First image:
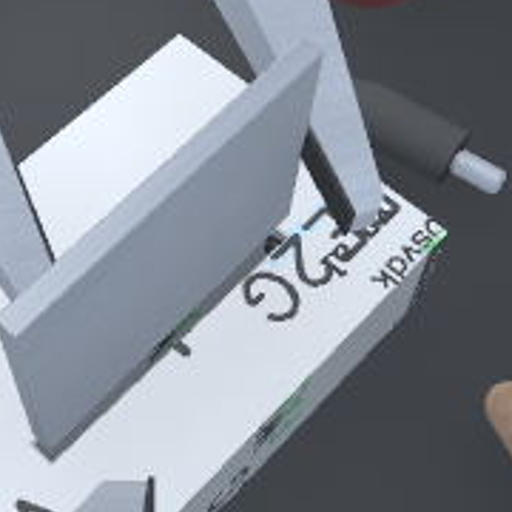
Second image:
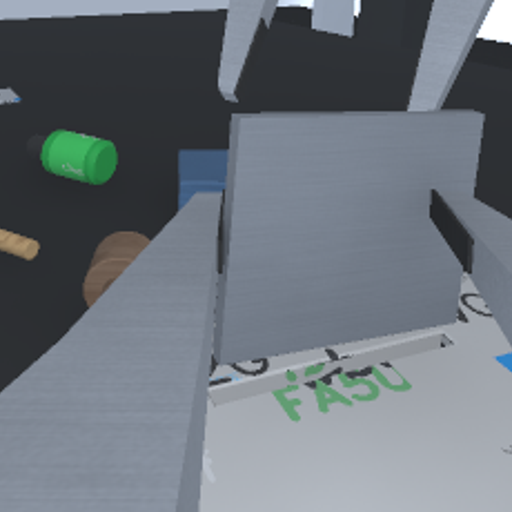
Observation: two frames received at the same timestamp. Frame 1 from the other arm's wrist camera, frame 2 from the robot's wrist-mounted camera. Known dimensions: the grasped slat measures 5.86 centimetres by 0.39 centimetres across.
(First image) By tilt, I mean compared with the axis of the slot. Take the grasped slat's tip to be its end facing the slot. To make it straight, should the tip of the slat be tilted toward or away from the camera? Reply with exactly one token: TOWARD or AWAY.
TOWARD
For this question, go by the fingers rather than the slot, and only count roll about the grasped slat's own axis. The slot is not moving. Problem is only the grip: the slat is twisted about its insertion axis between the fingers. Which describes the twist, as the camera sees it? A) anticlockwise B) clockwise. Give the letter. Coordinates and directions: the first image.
A
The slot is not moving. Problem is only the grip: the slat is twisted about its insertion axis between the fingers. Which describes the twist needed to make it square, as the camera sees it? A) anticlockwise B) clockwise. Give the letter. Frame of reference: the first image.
B
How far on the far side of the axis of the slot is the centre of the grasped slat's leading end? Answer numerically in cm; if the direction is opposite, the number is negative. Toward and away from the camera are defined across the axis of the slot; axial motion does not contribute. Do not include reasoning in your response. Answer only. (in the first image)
-0.02
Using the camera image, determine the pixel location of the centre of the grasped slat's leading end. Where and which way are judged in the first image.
(166, 320)
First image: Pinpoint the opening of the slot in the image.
(166, 334)
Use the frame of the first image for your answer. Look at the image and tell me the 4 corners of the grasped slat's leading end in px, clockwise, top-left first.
(32, 435), (272, 202), (288, 216), (49, 451)
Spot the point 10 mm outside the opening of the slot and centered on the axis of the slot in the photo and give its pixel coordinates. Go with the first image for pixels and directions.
(166, 308)
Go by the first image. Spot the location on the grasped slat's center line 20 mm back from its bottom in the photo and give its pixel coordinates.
(167, 270)
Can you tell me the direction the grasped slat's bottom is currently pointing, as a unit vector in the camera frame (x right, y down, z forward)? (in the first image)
[-0.02, 0.42, 0.91]
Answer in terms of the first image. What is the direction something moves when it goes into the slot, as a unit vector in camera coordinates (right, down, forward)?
[-0.02, 0.49, 0.87]
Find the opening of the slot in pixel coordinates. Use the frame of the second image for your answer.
(340, 363)
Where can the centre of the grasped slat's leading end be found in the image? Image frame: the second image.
(342, 338)
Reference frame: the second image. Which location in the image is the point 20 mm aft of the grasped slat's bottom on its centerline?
(352, 249)
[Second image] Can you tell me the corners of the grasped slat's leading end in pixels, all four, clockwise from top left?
(211, 355), (444, 315), (455, 323), (219, 366)
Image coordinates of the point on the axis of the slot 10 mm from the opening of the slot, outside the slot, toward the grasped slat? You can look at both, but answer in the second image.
(344, 321)
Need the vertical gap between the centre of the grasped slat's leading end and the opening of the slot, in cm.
0.59
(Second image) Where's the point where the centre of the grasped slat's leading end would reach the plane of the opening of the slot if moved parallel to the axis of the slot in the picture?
(340, 363)
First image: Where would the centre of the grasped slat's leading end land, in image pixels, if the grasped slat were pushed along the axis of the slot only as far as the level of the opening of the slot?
(166, 336)
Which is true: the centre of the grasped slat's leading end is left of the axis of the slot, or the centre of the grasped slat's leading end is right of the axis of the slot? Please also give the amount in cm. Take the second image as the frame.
0.00 cm
